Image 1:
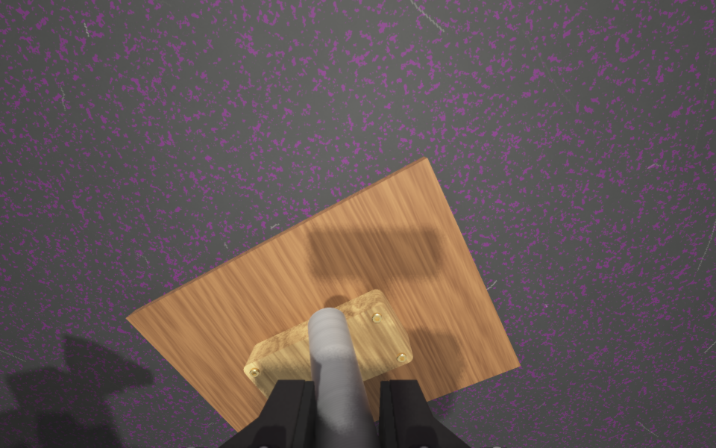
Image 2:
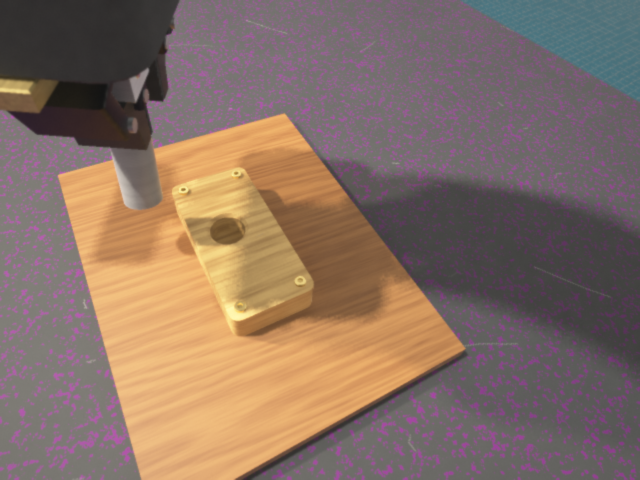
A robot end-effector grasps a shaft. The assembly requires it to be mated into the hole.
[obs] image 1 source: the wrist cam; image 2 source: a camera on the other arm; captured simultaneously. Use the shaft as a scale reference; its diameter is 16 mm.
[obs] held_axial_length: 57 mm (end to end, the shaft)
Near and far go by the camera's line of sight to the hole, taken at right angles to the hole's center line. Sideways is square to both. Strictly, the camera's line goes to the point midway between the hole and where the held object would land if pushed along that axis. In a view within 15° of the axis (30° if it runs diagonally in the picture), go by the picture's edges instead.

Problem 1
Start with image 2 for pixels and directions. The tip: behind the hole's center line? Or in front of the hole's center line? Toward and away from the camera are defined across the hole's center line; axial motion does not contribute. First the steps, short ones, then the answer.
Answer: Image 2: tip at (143,198), hole at (227,228)
Image 1: tip at (327,324), hole at (332,356)
Let g be the gap along the axis, d the offset away from image 2's camera, and s the offset to the right in image 2
s ≈ -32.1 mm
In image 2 it looks 17.6 mm out along the axis: 0.63 g + 0.77 d + 0.09 s = 17.6
In image 1 it looks -11.6 mm out along the axis: 0.7 g - 0.32 d + 0.63 s = -11.6
Solving: g = 17.8 mm, d = 12.0 mm
Answer: Behind
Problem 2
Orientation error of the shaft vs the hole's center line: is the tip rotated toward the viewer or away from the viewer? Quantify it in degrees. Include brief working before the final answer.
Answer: If it were straight, the shaft would be seen about 45° from end-on
It's seen about 56° from end-on
Its rear end leans 56 - 45 = 11° away from the viewer, so its tip points toward the viewer
Answer: 11° toward
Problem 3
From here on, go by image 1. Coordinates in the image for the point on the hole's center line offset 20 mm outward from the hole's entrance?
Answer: (328,390)
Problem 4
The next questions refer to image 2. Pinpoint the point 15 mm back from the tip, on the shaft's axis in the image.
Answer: (136,168)
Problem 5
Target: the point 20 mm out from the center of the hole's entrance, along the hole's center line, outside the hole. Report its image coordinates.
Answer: (223,199)
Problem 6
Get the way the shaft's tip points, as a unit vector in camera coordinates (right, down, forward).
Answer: [-0.07, 0.77, 0.64]
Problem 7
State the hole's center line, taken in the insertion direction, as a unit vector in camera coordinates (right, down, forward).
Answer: [-0.07, 0.61, 0.79]
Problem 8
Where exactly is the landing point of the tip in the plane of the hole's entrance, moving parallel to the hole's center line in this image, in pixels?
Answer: (152,225)
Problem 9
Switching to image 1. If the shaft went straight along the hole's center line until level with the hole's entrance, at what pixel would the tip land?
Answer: (331,298)
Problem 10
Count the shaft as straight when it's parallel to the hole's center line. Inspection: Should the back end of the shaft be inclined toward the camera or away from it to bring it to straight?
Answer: The back end should be inclined 2° away from the camera.
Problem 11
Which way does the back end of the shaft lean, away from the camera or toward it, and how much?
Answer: Toward the camera, 2 degrees.
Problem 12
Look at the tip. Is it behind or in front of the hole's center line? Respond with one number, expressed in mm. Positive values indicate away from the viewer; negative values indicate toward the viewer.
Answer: -34.1
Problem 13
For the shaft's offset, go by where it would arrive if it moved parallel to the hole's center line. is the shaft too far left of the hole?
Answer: yes
